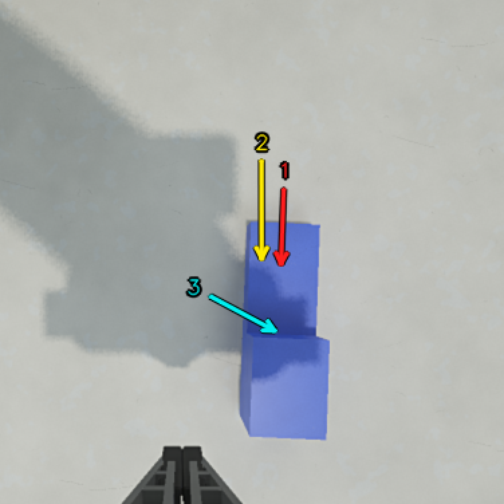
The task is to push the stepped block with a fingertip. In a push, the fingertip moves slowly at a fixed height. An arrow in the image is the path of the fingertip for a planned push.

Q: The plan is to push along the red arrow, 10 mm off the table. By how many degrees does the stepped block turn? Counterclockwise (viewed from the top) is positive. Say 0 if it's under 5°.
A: 0
